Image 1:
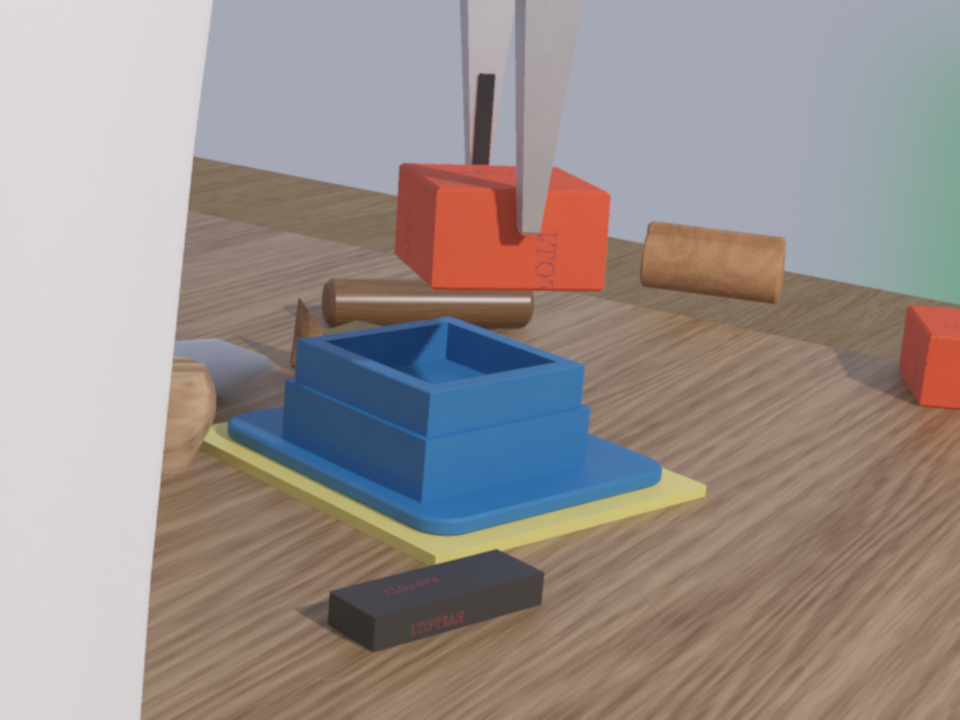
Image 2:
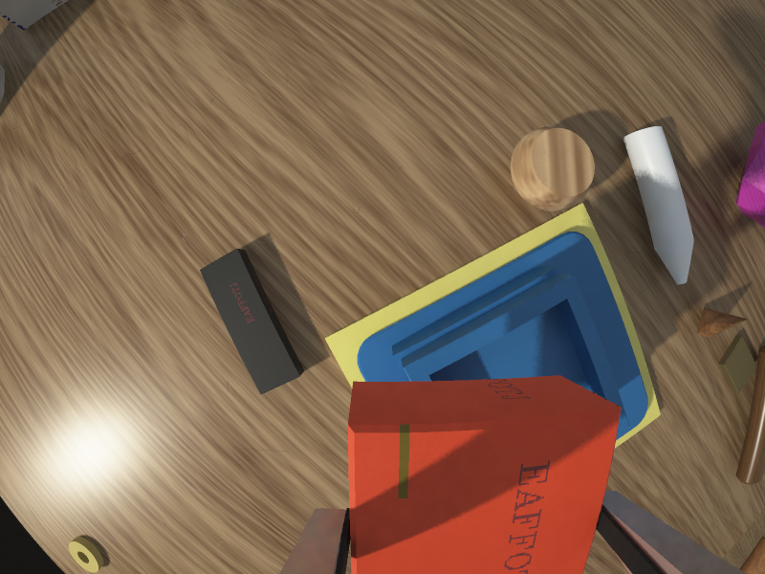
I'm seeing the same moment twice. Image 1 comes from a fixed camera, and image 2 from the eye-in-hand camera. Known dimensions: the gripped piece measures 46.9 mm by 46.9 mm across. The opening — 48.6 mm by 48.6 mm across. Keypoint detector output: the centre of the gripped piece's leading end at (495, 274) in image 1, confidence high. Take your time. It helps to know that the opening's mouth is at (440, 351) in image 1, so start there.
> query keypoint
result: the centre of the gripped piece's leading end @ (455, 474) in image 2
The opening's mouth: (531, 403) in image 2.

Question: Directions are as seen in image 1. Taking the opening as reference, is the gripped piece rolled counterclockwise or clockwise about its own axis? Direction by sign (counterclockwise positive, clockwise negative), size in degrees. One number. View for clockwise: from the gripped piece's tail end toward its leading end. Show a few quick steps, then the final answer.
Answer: Across its leading end, its midline runs from (415, 273) to (573, 275)
Matched to the opening, that would run from (433, 281) to (553, 267)
So it's rolled about 28° clockwise
Final answer: -28

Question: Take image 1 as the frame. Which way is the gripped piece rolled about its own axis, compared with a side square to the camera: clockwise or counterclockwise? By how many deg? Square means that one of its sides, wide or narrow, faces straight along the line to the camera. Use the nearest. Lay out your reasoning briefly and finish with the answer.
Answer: Across its leading end, its midline runs from (415, 273) to (573, 275)
Square to the camera, that would run from (413, 268) to (577, 279)
So it's rolled about 16° counterclockwise
Final answer: Counterclockwise, 16°

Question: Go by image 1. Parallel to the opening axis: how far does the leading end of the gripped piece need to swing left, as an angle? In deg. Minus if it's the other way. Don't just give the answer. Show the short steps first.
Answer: Leading end at (495, 274)
20 mm back along its center line: (500, 201)
If it were straight, that would be at (501, 202)
The difference has a component of 1.4 px left
At about 3.68 px/mm, that's 1.4 / 3.68 = 0.4 mm
Its tail end leans asin(0.4 / 20) = 1° that way, so its leading end points right
Final answer: 1

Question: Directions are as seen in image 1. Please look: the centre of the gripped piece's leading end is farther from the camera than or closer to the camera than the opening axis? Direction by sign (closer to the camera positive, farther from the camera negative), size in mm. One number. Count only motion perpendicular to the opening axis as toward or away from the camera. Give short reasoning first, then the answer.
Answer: Image 1: leading end at (495, 274), opening at (440, 351)
Image 2: leading end at (455, 474), opening at (531, 403)
Let g be the gap along the axis, d the offset away from image 1's camera, and s the offset to the right in image 1
s ≈ 13.7 mm
In image 1 it looks 22.3 mm out along the axis: 0.96 g + 0.27 d = 22.3
In image 2 it looks -1.2 mm out along the axis: 0.47 g + 0.79 d + 0.38 s = -1.2
Solving: g = 30.6 mm, d = -26.3 mm
Final answer: 26.3

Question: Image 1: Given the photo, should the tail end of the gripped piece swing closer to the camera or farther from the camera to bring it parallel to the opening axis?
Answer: Closer

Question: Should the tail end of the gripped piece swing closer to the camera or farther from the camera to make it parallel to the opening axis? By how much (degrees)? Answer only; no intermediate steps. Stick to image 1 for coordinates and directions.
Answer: Closer, 2°
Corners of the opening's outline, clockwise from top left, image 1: (324, 341), (448, 322), (557, 362), (432, 384)
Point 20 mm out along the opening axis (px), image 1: (445, 285)
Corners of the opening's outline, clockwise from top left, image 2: (428, 375), (567, 298), (614, 423), (491, 495)
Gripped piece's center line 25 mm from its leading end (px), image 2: (483, 536)
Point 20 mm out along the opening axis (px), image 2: (556, 426)
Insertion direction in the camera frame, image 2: [0.01, -0.04, 1.00]
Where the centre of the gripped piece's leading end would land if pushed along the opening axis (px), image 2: (439, 426)
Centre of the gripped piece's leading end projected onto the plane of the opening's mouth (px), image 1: (486, 380)
